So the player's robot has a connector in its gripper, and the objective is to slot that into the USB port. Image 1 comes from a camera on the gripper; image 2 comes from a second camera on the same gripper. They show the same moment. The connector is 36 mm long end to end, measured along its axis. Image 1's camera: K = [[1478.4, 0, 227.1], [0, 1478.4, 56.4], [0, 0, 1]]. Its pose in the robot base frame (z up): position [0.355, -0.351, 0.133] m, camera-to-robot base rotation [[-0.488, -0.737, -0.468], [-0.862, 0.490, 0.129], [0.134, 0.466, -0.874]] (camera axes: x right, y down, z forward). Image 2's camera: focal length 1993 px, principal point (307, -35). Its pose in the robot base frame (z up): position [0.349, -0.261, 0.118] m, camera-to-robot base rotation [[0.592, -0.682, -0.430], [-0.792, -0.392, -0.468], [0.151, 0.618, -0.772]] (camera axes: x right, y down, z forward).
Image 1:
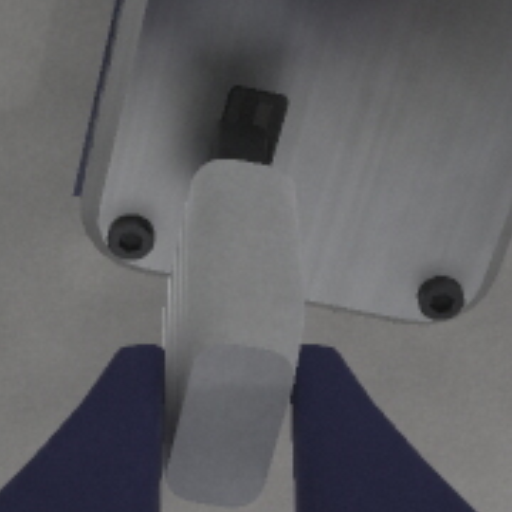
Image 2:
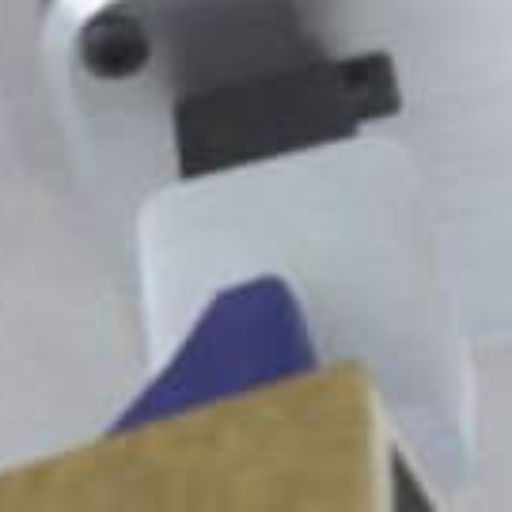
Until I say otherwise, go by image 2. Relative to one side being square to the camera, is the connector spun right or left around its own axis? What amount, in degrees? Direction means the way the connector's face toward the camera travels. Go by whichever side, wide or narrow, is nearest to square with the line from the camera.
5 degrees left
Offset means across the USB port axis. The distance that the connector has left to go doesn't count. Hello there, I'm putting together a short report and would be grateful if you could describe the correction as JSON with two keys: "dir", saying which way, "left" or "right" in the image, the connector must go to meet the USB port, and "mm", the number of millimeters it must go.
{"dir": "right", "mm": 3.0}
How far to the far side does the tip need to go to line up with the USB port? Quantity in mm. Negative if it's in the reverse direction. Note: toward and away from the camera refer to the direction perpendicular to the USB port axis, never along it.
0.7
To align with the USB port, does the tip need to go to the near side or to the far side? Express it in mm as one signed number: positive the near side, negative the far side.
-0.7
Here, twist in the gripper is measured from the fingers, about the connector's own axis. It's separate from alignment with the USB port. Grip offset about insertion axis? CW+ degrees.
+12°
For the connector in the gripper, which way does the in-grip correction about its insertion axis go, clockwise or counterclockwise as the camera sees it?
counterclockwise
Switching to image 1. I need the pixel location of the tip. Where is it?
(228, 176)
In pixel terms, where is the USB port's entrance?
(244, 150)
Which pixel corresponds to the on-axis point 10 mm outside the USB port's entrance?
(245, 207)
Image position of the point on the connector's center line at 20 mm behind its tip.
(228, 301)
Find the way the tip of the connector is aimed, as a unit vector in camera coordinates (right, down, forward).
[0.00, -0.44, 0.90]
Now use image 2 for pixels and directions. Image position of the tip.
(261, 104)
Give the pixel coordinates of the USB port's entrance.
(305, 102)
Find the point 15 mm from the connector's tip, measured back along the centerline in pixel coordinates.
(286, 239)
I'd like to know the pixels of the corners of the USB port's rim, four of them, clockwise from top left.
(210, 95), (385, 53), (398, 110), (225, 151)
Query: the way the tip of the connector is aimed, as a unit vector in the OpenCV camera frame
[-0.12, -0.51, 0.85]
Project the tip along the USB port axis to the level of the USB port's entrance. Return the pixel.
(261, 103)
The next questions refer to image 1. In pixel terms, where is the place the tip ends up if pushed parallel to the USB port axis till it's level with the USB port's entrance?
(228, 175)
